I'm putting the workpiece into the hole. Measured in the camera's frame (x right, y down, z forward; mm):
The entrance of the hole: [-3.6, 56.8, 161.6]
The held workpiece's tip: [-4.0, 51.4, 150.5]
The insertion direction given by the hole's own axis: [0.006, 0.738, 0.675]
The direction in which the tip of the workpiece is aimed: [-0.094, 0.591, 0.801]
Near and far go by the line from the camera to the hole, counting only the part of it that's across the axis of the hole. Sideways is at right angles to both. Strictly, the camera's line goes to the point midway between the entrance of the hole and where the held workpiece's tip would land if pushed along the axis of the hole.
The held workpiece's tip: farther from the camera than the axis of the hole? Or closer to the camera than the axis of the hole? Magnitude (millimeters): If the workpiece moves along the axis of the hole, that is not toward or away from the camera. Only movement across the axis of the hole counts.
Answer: closer, 4.5 mm

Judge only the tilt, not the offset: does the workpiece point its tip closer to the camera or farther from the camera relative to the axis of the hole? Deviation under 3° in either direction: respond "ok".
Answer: farther

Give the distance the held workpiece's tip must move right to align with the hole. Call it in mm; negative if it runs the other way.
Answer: 0.5

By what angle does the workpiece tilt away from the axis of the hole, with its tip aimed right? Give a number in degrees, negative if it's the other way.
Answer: -5.0
